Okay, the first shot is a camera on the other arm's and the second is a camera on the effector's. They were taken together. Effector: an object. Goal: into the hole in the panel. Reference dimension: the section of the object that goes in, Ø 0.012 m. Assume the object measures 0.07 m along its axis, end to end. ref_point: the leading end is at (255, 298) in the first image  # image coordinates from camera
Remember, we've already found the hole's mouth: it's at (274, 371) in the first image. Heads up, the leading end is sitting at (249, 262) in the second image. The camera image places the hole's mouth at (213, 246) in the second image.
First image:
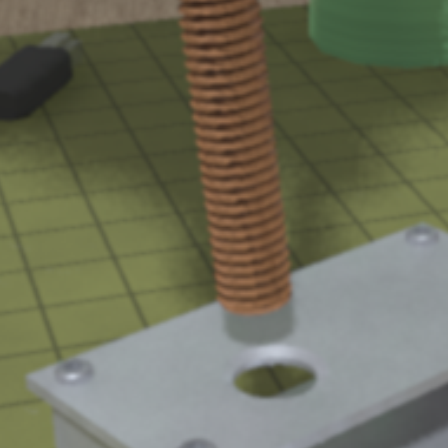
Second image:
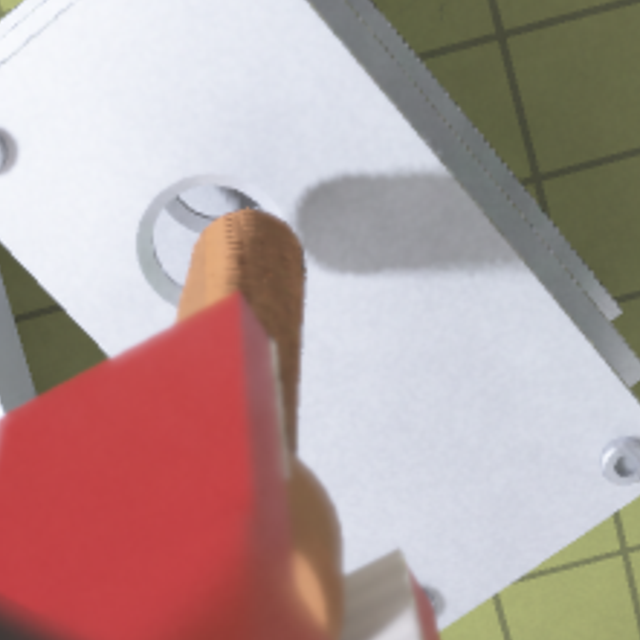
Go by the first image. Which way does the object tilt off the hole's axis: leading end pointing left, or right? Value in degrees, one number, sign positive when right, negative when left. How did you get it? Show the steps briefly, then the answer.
Leading end at (255, 298)
30 mm back along its center line: (233, 119)
If it were straight, that would be at (249, 116)
The difference has a component of 15.7 px left
At about 6.8 px/mm, that's 15.7 / 6.8 = 2.3 mm
Its rear end leans asin(2.3 / 30) = 4° that way, so its leading end points right
So: 4
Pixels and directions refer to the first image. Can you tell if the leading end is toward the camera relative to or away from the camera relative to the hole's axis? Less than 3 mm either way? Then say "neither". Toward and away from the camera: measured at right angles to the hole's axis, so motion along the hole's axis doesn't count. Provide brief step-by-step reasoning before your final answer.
The first image: leading end at (255, 298), hole at (274, 371)
The second image: leading end at (249, 262), hole at (213, 246)
Let g be the gap along the axis, d the offset away from the first image's camera, and s the offset to the right in the first image
s ≈ -2.6 mm
In the first image it looks 11.5 mm out along the axis: 0.87 g + 0.49 d = 11.5
In the second image it looks 3.9 mm across the axis (right is positive): 0.99 d + 0.15 s = 3.9
Solving: g = 10.8 mm, d = 4.3 mm
So: away
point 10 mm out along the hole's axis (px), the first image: (273, 315)
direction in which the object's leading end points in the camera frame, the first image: [0.09, 0.86, 0.51]
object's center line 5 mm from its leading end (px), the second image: (246, 278)
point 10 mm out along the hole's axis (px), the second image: (208, 283)
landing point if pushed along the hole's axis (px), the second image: (251, 223)
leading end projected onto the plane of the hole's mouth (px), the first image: (257, 358)
